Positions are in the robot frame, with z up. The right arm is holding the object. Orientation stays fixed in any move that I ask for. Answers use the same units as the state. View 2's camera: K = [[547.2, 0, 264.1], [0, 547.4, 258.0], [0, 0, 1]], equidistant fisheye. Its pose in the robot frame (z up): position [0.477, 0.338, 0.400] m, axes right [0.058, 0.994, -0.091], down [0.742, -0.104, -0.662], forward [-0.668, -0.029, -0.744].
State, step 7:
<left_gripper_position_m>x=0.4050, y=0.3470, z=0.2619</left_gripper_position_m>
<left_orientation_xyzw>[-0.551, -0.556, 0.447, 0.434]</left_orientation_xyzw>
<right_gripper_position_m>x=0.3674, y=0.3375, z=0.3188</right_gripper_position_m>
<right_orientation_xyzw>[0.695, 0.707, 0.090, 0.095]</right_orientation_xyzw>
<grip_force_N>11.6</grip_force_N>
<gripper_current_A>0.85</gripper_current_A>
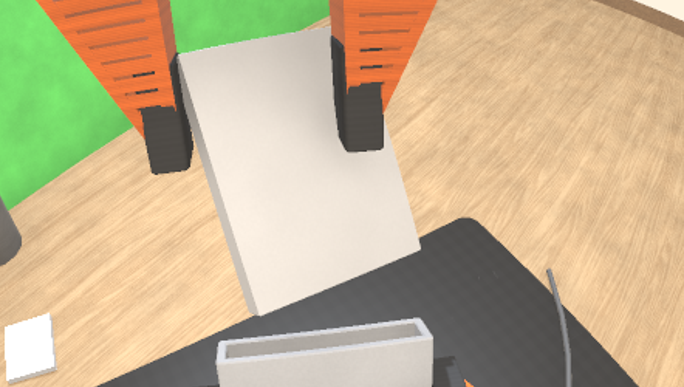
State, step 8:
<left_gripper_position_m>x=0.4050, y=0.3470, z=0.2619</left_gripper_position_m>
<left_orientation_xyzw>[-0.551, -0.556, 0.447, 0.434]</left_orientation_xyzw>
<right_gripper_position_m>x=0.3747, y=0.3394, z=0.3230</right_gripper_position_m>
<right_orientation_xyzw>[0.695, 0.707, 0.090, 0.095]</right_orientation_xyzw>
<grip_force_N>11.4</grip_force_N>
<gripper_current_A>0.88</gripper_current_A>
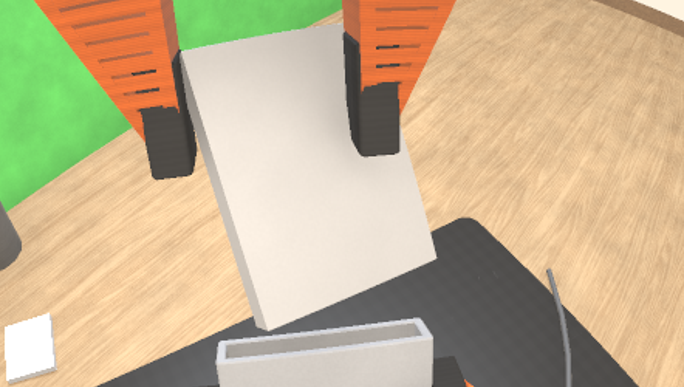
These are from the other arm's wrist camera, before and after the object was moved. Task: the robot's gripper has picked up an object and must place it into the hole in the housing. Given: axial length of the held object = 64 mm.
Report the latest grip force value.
11.4 N
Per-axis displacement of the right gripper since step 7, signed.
x=0.0073, y=0.0019, z=0.0042
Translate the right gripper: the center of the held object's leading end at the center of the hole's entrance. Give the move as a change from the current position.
x=0.0040, y=-0.0077, z=-0.0138
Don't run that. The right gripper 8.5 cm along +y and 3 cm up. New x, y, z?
x=0.3747, y=0.4244, z=0.3530
